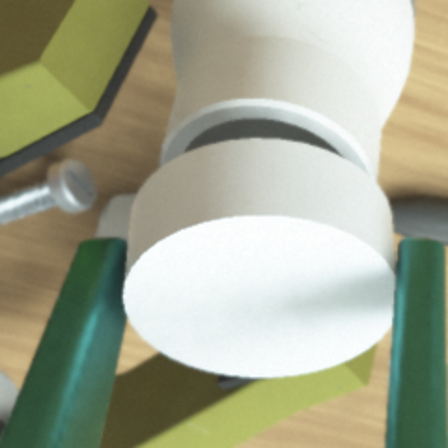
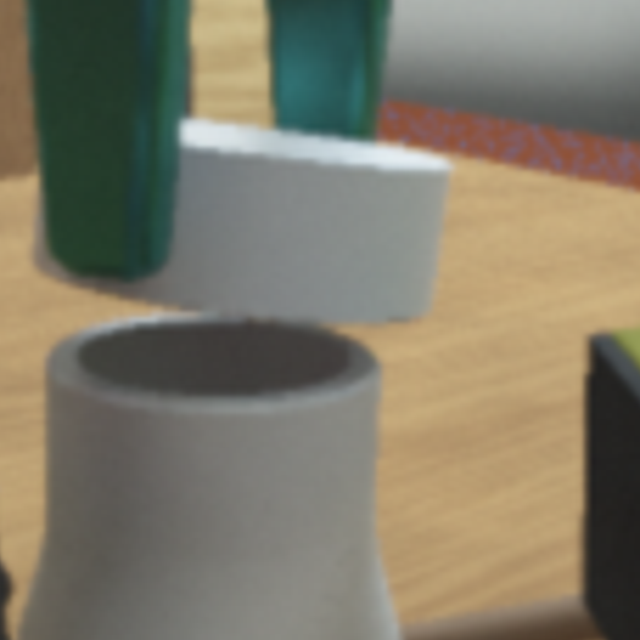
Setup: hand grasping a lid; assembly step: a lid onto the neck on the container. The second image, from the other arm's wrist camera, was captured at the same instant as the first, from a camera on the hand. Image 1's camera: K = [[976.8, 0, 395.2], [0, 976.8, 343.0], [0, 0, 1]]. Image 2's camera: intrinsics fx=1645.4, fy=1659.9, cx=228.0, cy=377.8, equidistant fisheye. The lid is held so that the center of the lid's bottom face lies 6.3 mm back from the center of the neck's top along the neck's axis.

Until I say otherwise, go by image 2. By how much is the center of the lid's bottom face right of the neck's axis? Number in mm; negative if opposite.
1.4

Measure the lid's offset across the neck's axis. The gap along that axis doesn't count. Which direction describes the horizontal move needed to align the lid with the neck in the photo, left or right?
Left

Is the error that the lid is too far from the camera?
No

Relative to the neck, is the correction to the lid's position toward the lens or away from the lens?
Away from the lens

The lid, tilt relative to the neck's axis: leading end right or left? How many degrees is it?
left, 6°

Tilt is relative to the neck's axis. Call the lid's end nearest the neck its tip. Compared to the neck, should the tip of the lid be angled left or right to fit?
Right.

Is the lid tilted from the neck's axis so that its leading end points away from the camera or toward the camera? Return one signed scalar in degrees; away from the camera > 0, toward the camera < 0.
-5

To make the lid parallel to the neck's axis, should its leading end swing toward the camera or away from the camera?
away
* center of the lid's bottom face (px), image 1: (263, 230)
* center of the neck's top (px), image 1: (268, 186)
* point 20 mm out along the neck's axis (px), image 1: (247, 306)
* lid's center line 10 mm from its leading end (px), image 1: (264, 292)
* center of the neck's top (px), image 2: (213, 354)
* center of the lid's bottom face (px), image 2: (231, 283)
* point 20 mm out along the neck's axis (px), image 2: (217, 116)
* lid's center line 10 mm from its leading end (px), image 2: (245, 162)
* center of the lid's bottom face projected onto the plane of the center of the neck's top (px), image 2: (229, 357)
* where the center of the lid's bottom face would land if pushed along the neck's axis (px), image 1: (269, 195)
